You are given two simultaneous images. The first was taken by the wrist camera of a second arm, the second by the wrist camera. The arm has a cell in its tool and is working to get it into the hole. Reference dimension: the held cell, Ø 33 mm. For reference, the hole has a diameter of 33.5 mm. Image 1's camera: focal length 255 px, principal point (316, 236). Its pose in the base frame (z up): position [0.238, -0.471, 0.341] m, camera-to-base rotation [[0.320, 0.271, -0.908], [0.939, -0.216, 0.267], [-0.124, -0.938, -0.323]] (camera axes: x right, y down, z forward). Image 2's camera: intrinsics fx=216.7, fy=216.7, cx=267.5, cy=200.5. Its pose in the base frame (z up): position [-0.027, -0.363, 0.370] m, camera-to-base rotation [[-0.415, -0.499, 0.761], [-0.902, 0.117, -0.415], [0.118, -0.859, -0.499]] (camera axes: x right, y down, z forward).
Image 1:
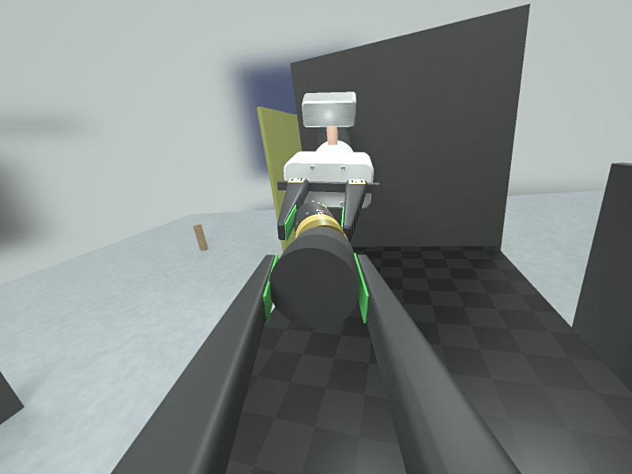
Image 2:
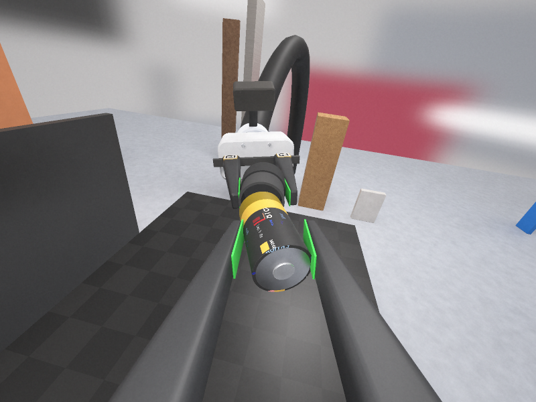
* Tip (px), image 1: (323, 250)
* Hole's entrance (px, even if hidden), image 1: (321, 257)
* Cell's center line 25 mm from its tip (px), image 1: (318, 235)
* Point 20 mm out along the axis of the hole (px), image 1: (325, 245)
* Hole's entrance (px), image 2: (261, 202)
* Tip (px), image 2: (260, 210)
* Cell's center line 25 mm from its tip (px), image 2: (268, 229)
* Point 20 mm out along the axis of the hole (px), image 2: (260, 217)
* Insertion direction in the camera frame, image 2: [0.03, -0.52, 0.85]
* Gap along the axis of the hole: 12.0 mm
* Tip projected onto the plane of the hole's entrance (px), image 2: (261, 202)
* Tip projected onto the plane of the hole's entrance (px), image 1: (321, 257)
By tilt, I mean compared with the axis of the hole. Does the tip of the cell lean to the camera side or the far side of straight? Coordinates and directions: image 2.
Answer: It leans to the far side, by 4.3°.
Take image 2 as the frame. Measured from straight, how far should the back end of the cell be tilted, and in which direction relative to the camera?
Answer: 4.3°, away from the camera
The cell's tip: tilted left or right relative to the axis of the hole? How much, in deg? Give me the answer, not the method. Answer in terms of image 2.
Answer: 14.2° left
